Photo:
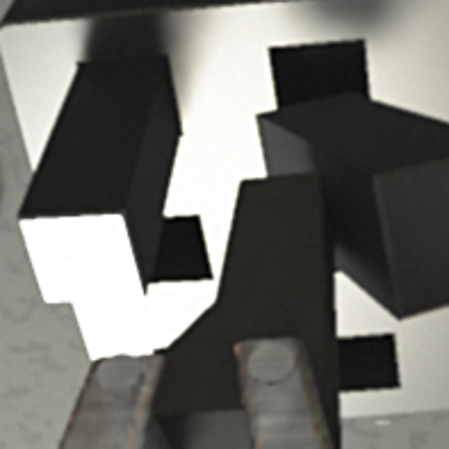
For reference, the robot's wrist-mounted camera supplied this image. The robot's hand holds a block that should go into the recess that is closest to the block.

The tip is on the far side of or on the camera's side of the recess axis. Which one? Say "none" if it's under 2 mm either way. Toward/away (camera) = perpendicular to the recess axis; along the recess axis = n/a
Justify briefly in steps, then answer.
Tip at (311, 152), recess at (321, 85)
Gap along the axis ≈ 20.0 mm
Pushed straight in, it lands at (314, 85)
Its miss has a component of 0.6 px away from the camera
Scale that way ≈ 5.14 px/mm
Offset = 0.6 / 5.14 = 0.1 mm
Final answer: none
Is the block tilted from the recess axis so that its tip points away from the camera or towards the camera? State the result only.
Away
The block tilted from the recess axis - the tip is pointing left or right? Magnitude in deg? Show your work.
Tip at (311, 152)
50 mm back along its center line: (427, 215)
If it were straight, that would be at (303, 391)
The difference has a component of 116.2 px right
At about 8.95 px/mm, that's 116.2 / 8.95 = 13.0 mm
Its back end leans asin(13.0 / 50) = 15° that way, so its tip points left
Final answer: 15° left
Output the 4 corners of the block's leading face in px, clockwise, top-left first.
(257, 115), (347, 96), (364, 186), (275, 208)
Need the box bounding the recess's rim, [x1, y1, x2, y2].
[266, 38, 373, 129]
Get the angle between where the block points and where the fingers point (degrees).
39
